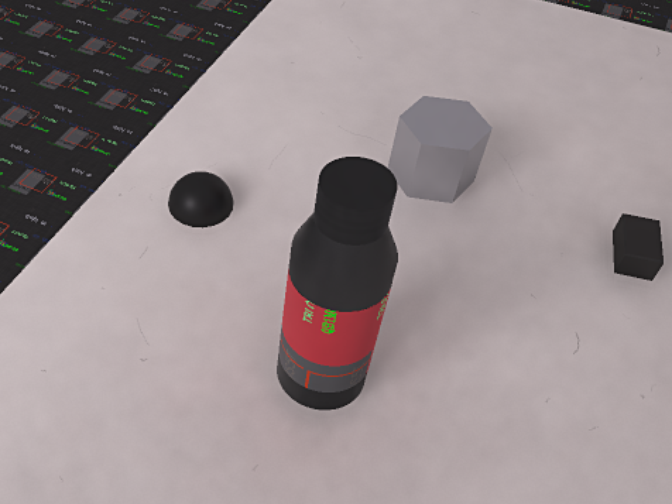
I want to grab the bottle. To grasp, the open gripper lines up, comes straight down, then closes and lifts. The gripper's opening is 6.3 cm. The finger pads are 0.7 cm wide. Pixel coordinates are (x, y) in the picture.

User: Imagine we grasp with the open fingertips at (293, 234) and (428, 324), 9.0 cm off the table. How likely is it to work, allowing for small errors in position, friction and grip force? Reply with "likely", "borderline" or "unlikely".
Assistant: borderline
